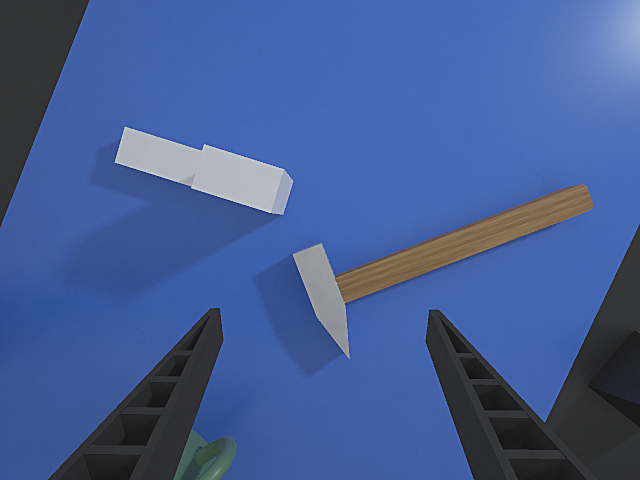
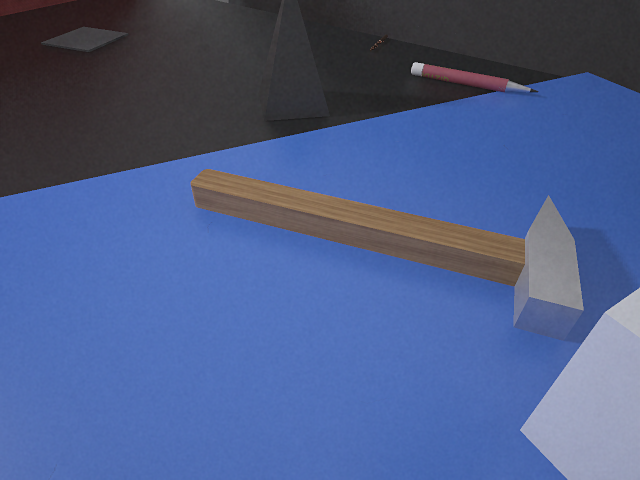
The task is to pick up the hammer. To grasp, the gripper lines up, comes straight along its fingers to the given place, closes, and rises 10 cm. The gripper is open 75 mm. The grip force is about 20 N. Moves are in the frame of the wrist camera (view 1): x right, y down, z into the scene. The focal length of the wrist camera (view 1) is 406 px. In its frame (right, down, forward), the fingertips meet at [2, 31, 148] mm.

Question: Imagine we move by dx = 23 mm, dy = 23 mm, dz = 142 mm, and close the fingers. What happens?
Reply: It's held firmly, and lifts cleanly.

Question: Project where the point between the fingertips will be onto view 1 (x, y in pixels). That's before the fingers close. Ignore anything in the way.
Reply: [354, 315]
